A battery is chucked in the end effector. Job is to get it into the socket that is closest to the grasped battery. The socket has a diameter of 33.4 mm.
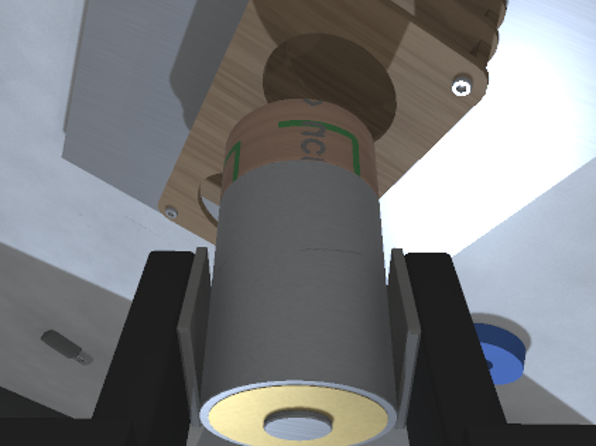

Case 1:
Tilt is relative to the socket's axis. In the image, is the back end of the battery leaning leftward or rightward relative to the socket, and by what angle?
Rightward, 18°
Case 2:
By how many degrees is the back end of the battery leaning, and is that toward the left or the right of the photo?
18°, toward the right.
